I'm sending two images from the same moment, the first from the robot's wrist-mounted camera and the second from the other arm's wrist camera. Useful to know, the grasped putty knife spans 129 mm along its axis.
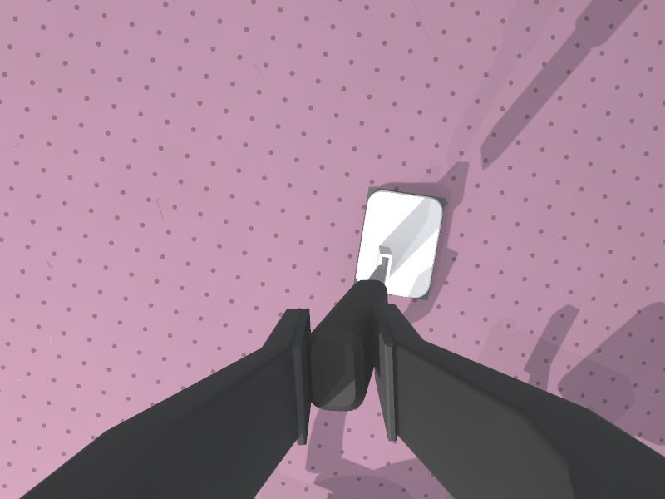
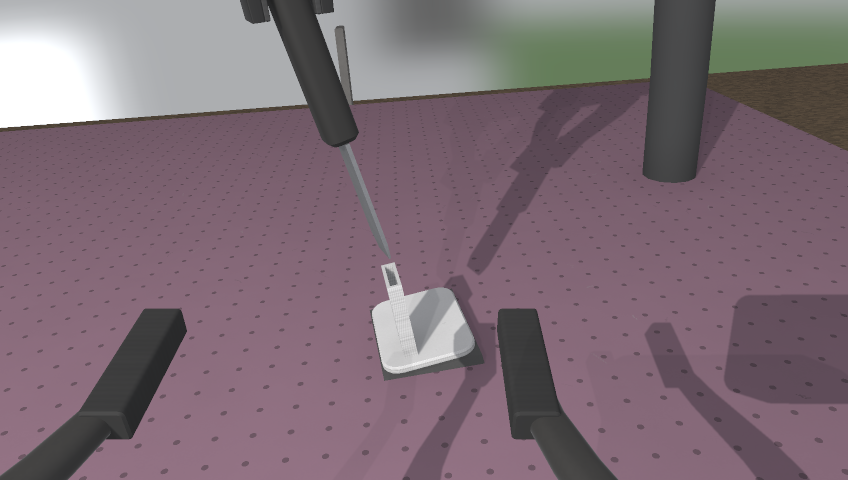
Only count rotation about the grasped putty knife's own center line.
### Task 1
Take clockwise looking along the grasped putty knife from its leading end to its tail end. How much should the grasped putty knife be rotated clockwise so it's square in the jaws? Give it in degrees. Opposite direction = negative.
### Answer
0
